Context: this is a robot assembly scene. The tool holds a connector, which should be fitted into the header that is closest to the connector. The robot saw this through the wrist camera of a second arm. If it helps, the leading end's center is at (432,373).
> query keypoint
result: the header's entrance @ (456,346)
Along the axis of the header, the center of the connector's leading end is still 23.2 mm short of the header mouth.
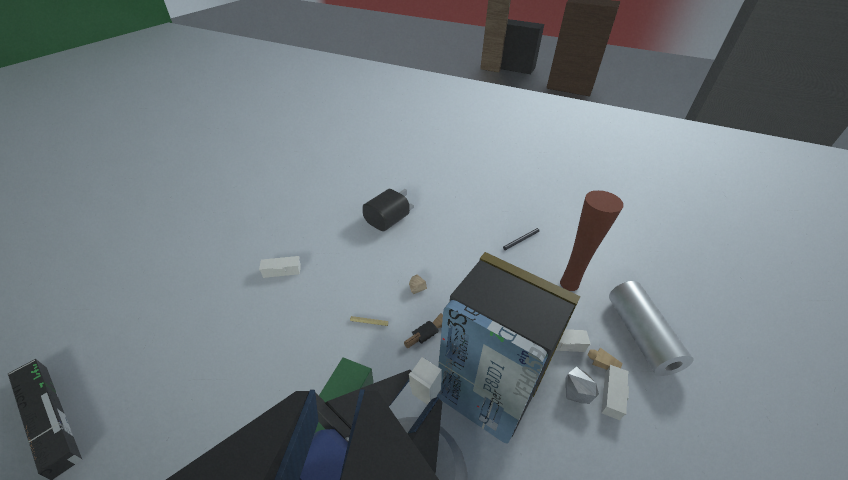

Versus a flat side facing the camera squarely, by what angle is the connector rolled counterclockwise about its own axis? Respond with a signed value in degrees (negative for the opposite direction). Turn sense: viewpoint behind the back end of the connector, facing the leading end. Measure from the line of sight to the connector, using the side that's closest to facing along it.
11
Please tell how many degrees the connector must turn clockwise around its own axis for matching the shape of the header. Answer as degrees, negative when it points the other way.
-3
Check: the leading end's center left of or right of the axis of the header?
Left
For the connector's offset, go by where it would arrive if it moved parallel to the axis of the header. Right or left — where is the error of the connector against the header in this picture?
Left
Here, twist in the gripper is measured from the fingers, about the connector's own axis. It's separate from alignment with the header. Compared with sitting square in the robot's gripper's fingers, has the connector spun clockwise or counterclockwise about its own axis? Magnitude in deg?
Counterclockwise, 24 deg
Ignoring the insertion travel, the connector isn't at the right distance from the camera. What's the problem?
It's too far from the camera.
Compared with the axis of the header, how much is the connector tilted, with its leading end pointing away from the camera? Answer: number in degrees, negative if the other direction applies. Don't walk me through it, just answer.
-9
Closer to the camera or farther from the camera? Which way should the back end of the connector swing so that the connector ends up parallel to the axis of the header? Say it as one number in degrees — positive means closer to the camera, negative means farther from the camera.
9
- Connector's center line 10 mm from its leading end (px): (423,386)
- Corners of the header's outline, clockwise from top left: (449,323), (469,335), (463,367), (445,356)
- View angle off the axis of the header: 61 deg
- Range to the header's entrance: 27.5 cm
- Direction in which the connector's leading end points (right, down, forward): [0.56, -0.67, 0.49]
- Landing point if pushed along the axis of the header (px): (450,347)
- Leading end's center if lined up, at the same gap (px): (437,372)
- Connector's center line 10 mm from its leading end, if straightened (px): (423,385)
